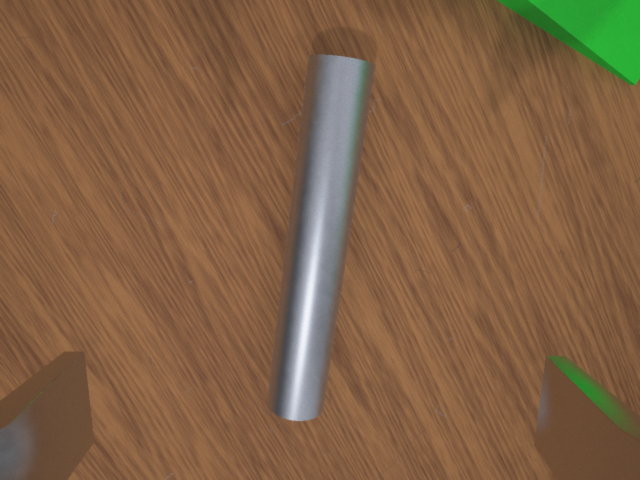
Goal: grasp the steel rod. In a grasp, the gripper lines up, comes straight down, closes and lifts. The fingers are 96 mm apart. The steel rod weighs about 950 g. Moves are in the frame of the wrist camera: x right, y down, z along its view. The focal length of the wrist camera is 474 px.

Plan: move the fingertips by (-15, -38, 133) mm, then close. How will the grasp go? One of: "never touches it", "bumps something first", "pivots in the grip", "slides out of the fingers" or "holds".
holds

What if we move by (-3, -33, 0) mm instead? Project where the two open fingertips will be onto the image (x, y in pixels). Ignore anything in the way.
(76, 241) and (526, 246)

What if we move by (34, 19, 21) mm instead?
(261, 444) and (634, 447)
